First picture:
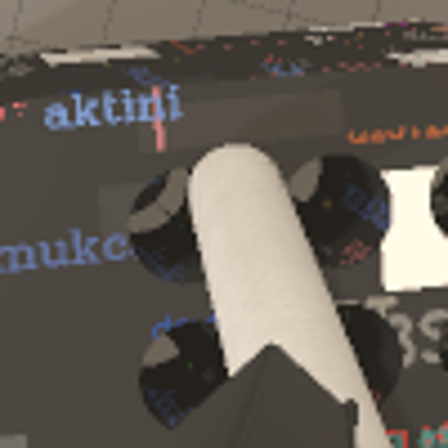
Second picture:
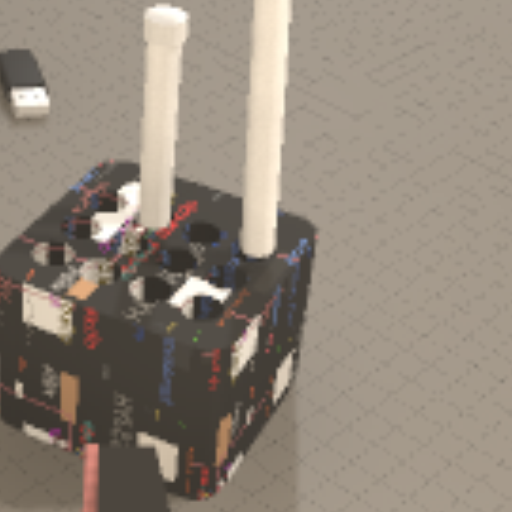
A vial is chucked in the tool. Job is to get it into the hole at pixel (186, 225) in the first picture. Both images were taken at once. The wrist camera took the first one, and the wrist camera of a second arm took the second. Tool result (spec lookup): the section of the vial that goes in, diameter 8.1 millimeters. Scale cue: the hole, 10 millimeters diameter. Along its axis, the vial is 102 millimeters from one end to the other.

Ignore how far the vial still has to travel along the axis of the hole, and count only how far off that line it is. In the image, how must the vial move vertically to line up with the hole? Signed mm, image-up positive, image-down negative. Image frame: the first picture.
-3.5 mm
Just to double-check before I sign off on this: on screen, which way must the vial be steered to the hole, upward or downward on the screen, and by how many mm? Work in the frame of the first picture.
Downward, 3.5 mm
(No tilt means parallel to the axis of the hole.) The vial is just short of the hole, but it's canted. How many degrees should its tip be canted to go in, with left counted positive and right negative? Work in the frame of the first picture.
+5.8°
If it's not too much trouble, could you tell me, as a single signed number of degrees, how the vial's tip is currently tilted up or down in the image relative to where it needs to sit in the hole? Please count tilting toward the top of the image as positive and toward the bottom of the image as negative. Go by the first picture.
+5.2°
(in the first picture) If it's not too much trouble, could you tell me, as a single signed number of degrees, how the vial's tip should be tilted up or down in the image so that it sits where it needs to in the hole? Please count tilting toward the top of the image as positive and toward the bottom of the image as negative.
-5.2°
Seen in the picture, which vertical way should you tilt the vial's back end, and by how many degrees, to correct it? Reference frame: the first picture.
Up, 5.2°
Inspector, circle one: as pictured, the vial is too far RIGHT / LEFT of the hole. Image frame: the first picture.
Right
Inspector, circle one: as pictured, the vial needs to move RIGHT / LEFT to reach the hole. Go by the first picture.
Left
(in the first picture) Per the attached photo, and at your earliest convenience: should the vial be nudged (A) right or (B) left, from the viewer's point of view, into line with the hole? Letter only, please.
B
